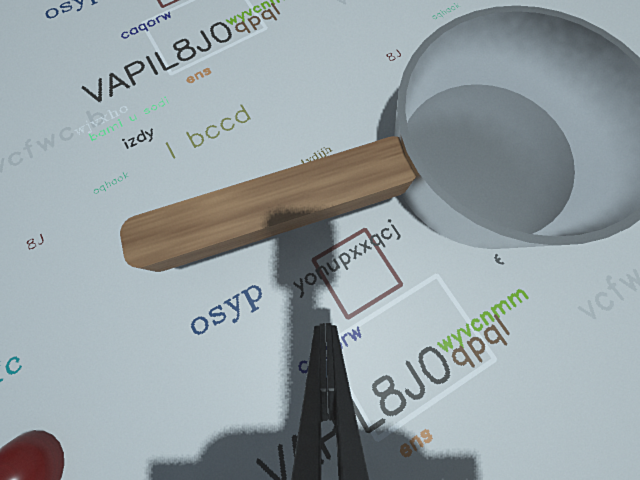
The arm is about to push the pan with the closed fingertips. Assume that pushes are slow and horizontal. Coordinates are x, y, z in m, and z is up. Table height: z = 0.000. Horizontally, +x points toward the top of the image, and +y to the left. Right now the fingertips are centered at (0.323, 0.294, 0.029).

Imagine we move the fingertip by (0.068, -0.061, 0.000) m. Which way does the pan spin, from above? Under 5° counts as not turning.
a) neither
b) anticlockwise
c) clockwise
a
